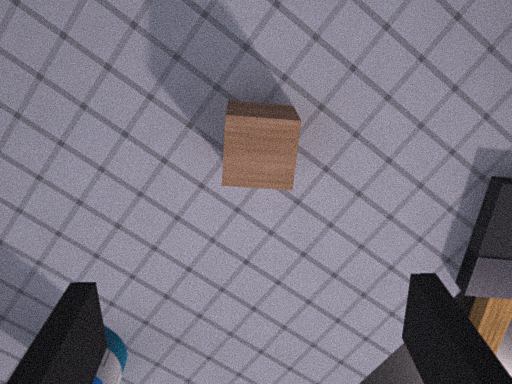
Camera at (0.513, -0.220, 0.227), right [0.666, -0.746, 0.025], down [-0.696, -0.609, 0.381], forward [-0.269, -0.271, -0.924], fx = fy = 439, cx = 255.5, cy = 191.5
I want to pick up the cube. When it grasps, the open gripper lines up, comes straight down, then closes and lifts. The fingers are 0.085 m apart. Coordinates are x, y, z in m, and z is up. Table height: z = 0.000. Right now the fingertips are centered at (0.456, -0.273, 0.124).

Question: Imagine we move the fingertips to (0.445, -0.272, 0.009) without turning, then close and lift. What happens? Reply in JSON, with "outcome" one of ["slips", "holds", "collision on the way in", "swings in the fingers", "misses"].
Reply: {"outcome": "slips"}

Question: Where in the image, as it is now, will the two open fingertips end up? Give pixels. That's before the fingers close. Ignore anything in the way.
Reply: (154, 185) and (314, 181)

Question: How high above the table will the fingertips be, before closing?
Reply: 0.009 m
